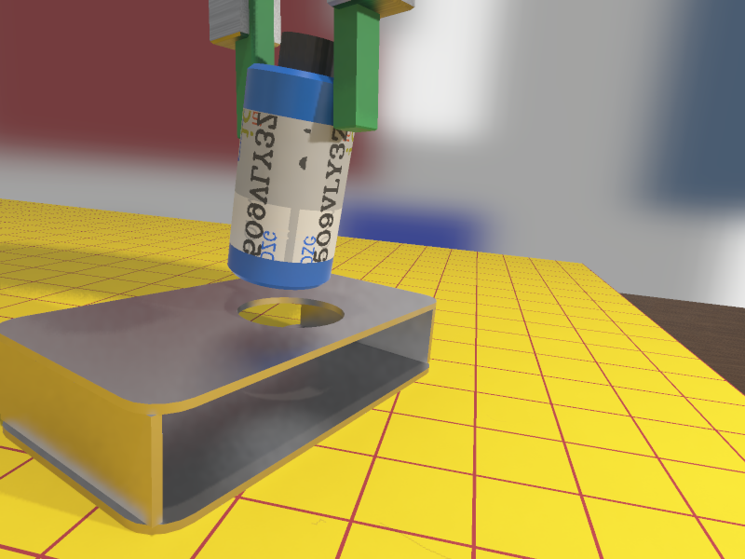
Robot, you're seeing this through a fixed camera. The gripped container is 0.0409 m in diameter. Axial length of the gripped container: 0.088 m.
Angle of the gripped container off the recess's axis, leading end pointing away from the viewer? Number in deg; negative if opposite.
5.9

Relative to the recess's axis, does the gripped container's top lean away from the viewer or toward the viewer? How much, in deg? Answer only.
5.9 degrees toward

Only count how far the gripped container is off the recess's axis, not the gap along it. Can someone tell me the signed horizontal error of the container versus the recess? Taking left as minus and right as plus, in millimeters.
-5.7 mm

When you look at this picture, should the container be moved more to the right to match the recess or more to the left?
right

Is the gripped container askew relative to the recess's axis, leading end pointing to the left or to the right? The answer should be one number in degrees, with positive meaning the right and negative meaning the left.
-4.8

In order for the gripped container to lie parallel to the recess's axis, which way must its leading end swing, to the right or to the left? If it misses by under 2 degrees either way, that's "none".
right

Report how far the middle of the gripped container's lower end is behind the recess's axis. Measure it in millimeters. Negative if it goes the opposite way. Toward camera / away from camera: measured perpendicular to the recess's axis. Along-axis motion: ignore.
-0.3

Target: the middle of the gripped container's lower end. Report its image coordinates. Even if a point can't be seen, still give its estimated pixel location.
[279, 273]

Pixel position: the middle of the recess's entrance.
[291, 311]

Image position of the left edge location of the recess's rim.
[237, 309]

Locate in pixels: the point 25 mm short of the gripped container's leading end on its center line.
[287, 212]

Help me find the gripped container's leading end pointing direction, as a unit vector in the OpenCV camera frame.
[-0.18, 0.94, 0.29]

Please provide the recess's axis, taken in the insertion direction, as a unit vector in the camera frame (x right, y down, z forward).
[-0.08, 0.97, 0.21]

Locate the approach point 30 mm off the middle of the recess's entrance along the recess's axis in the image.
[295, 239]

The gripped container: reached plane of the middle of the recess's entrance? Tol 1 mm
no

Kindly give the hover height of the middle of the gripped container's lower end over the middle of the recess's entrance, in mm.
15.7

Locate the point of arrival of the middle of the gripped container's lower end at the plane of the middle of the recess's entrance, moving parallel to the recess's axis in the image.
[277, 310]
